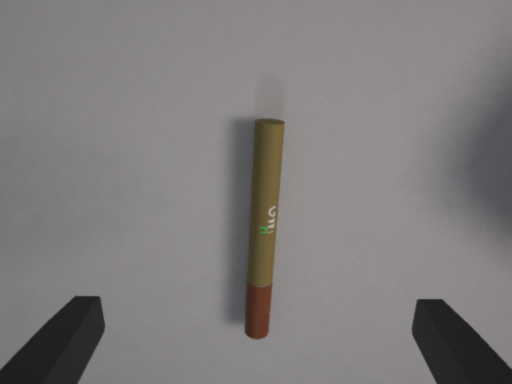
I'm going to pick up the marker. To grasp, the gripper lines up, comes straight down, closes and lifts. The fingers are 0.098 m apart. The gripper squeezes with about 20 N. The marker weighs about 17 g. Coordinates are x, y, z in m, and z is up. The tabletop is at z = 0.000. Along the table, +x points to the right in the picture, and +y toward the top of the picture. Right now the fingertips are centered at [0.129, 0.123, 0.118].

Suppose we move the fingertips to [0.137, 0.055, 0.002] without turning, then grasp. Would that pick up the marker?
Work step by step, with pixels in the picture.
Open fingertips: [194, 282] and [346, 283]
Their height above the table: 0.002 m
Way in: clear.
The fingers overlap it by 0.014 m from their tips.
Width at the pads: 0.016 m
Once gripped, the pads press on it head-on.
Weight: about 17 g
Center of mass: [262, 237], 0.033 m horizontally from the middle of where it's gripped
The pads can hold that.
Answer: Yes
